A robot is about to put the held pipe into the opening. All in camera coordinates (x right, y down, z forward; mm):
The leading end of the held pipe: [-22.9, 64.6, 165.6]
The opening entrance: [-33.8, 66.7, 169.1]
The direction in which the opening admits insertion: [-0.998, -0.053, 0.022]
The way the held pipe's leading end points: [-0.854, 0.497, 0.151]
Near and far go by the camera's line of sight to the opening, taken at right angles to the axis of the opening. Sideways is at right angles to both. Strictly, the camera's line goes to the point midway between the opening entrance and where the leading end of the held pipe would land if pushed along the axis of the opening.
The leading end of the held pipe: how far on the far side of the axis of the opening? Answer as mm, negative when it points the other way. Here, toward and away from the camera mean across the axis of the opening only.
-4.0
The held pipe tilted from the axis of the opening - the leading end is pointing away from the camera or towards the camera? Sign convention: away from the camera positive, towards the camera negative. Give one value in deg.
+21
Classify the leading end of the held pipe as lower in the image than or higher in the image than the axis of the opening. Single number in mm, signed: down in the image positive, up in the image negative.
-1.3
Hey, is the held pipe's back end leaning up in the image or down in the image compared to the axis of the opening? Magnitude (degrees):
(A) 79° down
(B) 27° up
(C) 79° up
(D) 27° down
B
